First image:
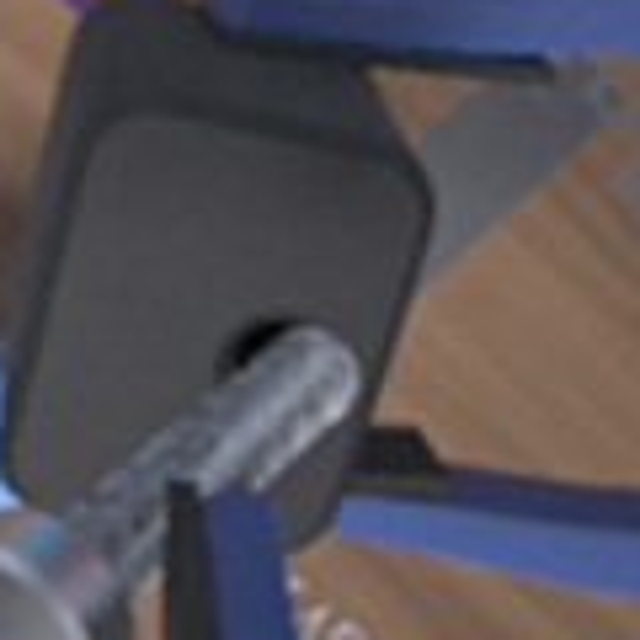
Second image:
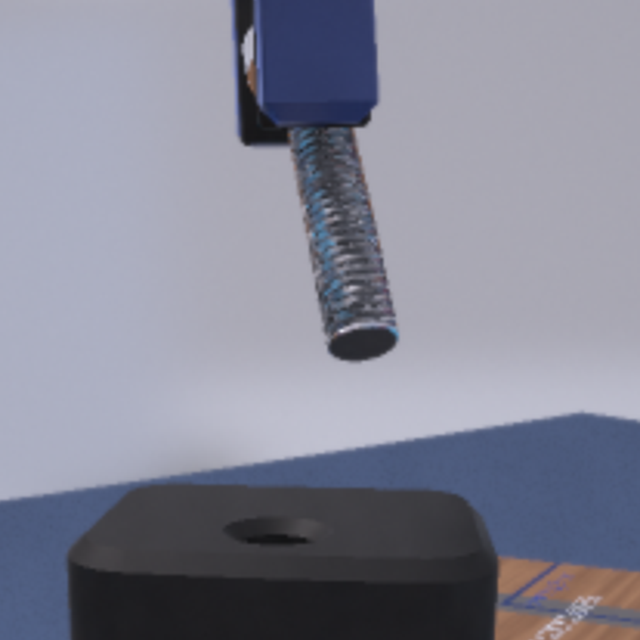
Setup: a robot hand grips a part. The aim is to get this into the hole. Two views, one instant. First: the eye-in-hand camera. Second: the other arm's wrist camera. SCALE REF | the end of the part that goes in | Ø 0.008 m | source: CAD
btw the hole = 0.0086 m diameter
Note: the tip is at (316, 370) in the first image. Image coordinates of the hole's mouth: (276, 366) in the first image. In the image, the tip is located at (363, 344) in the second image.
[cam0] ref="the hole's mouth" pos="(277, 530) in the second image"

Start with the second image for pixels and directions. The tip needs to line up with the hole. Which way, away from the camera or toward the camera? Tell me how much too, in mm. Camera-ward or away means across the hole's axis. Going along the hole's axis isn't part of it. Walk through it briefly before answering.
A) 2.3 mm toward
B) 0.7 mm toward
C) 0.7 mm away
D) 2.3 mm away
The second image: tip at (363, 344), hole at (277, 530)
The first image: tip at (316, 370), hole at (276, 366)
Let g be the gap along the axis, d the offset away from the second image's camera, and s the offset to the right in the second image
s ≈ 9.0 mm
In the second image it looks 19.3 mm out along the axis: 0.97 g + 0.25 d - 0.01 s = 19.3
In the first image it looks 3.2 mm across the axis (right is positive): -0.9 d + 0.43 s = 3.2
Solving: g = 19.8 mm, d = 0.7 mm
So: B
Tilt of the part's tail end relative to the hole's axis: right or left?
left
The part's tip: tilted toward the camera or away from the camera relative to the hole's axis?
toward
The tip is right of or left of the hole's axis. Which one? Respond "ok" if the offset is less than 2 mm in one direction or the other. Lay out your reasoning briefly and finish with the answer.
Tip at (363, 344), hole at (277, 530)
Gap along the axis ≈ 19.9 mm
Pushed straight in, it lands at (360, 529)
Its miss has a component of 83.4 px right
Scale that way ≈ 9.28 px/mm
Offset = 83.4 / 9.28 = 9.0 mm
So: right
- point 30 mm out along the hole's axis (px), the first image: (314, 525)
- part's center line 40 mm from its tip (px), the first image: (36, 609)
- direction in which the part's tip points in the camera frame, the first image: [0.60, -0.28, 0.75]
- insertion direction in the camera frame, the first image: [0.05, -0.27, 0.96]
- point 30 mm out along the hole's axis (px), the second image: (278, 247)
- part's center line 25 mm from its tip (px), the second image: (326, 159)
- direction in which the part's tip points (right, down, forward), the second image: [0.11, 0.89, -0.44]
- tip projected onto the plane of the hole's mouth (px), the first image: (289, 279)
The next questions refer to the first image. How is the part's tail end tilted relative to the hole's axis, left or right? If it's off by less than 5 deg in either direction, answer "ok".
left
